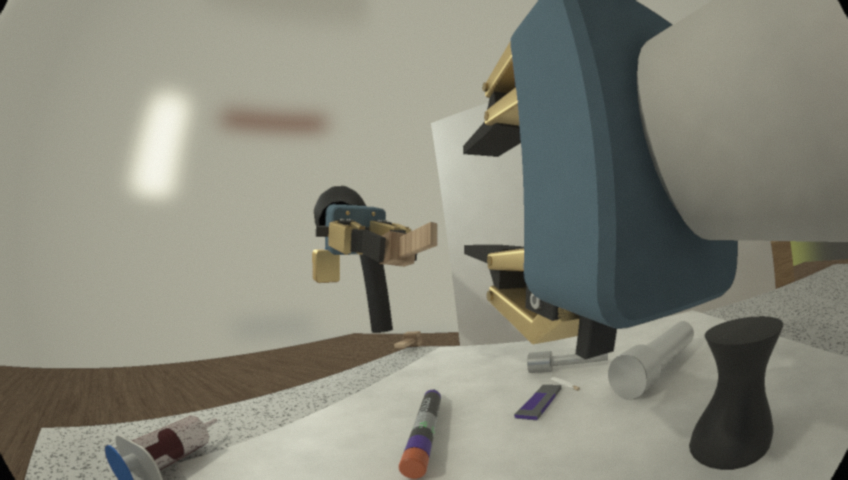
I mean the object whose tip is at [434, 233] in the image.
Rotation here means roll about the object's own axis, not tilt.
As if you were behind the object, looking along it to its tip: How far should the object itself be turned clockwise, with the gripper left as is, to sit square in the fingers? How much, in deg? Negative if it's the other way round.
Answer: 9.7
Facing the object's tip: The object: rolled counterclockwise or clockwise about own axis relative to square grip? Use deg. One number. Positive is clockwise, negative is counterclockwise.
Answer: 9.7
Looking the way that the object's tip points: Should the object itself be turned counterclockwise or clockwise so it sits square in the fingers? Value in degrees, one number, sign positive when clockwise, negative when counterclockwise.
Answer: 9.7
